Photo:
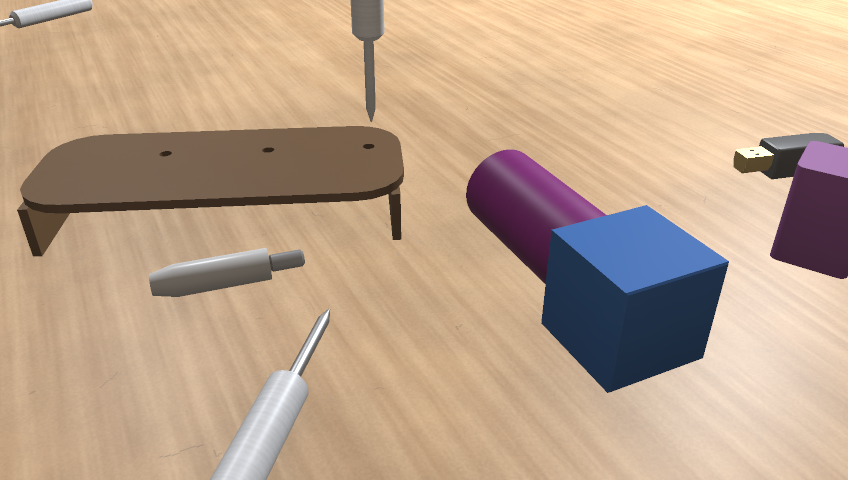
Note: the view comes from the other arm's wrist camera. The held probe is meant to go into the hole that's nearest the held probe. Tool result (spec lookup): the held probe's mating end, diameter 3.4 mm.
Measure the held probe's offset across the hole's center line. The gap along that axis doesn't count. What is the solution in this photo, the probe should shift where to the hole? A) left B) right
A
